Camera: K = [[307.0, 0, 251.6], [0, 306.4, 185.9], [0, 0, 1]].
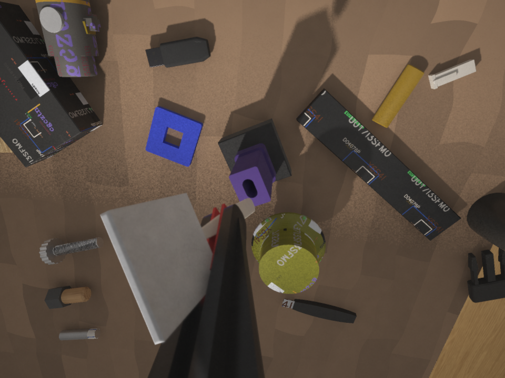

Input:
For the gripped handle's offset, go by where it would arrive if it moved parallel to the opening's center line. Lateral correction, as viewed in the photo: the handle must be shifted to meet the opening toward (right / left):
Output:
Left
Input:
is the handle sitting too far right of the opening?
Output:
yes
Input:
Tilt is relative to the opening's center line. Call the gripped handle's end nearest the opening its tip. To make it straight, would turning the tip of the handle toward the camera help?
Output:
Yes
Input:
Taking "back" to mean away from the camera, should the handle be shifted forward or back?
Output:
forward
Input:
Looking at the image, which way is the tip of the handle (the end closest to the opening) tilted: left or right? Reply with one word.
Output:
right
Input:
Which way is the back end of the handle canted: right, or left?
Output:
It's canted left.
